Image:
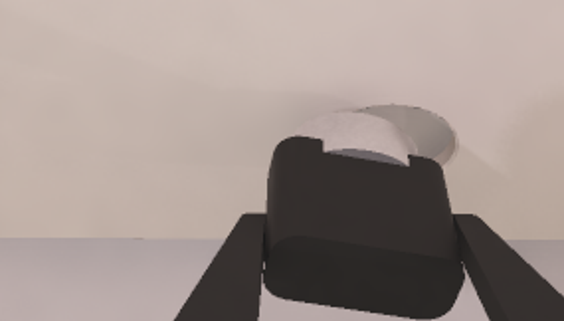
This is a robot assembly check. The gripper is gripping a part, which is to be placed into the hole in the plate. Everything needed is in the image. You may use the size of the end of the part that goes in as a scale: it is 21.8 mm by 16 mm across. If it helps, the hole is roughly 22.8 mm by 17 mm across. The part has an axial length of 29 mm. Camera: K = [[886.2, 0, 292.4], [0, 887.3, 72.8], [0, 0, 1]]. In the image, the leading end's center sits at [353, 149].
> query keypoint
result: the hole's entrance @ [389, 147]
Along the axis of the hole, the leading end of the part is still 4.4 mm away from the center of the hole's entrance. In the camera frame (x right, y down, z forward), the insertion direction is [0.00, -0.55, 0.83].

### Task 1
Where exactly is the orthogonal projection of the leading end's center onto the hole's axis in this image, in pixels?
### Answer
[391, 163]
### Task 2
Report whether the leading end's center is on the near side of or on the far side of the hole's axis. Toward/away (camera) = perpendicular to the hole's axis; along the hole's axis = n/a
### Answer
near side
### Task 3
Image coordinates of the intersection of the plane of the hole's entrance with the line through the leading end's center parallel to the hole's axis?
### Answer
[351, 133]
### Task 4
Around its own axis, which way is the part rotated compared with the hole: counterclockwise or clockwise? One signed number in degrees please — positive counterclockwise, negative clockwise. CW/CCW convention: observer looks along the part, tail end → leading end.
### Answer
-12
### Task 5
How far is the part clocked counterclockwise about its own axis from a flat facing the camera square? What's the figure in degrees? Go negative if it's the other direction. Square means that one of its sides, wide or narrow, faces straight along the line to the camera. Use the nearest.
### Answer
-18
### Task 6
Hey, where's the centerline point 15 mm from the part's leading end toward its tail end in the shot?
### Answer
[358, 212]
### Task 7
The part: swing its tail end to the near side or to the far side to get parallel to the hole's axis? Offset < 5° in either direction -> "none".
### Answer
none
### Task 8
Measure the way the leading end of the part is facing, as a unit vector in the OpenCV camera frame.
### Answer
[0.00, -0.55, 0.83]
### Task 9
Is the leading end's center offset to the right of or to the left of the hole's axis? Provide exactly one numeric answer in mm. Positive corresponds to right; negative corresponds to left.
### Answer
-6.1
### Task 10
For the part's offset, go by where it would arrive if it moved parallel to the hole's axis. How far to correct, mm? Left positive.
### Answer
-6.1 mm
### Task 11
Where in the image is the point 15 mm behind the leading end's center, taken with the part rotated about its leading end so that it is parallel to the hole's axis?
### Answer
[358, 212]
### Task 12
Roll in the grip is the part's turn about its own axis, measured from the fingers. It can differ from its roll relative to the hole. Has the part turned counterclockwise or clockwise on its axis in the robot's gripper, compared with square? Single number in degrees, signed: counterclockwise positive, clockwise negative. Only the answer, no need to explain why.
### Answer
-12
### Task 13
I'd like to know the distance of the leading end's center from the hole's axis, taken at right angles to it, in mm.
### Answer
7.1
